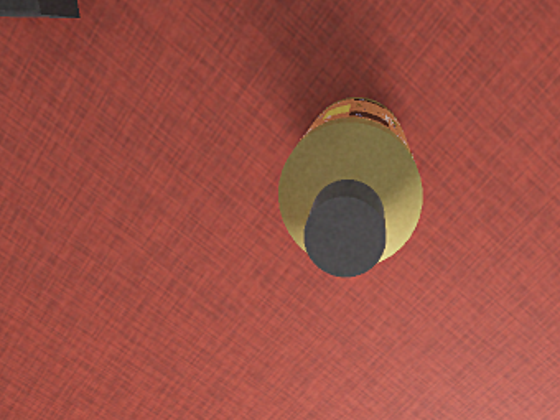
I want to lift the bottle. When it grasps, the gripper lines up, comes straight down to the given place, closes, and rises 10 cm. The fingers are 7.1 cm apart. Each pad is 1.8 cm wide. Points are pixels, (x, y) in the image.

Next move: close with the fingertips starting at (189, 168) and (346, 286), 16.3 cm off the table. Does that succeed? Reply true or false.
false
